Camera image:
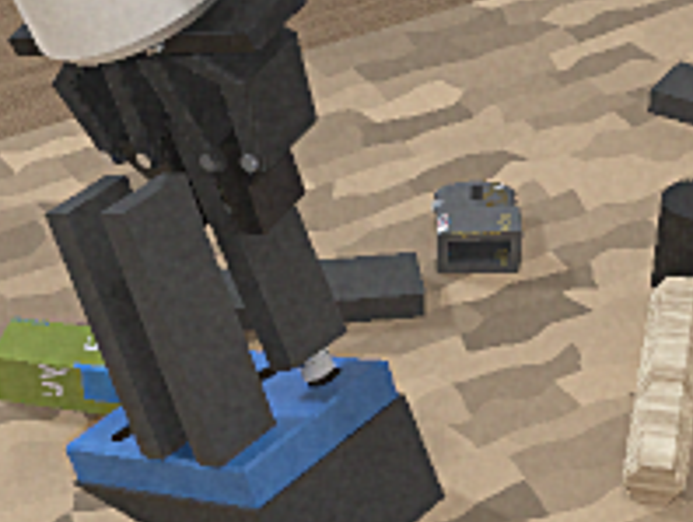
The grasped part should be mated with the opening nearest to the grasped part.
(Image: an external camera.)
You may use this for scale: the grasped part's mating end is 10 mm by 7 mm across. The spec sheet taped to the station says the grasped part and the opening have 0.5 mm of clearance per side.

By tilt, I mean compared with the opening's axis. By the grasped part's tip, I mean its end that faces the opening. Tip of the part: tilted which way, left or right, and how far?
3° to the right
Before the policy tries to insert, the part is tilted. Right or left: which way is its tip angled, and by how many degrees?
Right, 3 degrees
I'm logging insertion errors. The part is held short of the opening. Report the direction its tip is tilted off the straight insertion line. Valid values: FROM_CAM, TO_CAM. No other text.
TO_CAM
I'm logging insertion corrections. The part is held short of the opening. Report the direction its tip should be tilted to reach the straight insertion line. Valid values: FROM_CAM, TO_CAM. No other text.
FROM_CAM
